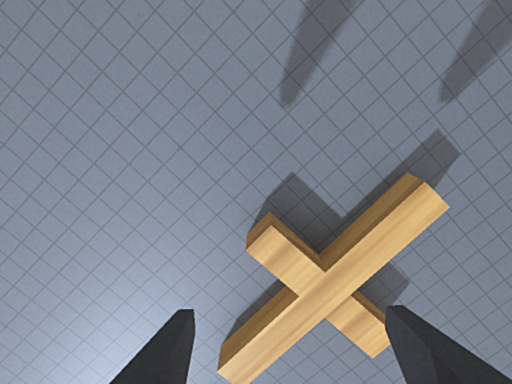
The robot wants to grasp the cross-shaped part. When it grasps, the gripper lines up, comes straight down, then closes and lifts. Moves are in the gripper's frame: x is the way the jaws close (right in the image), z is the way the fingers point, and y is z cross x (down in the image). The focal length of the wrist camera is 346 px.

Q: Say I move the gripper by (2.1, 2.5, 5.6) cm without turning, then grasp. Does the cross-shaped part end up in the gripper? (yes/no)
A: yes

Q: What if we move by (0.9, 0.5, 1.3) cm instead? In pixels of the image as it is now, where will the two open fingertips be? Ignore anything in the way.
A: (222, 309) and (394, 306)

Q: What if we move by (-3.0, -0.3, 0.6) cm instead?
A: (121, 306) and (303, 302)

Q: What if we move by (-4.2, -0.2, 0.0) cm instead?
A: (81, 316) and (271, 313)
